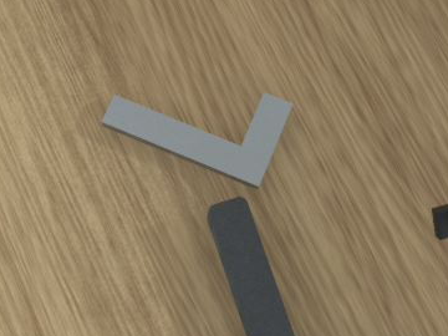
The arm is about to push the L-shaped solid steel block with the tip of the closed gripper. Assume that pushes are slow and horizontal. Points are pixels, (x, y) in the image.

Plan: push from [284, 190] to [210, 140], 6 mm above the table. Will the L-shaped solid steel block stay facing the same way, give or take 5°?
Yes
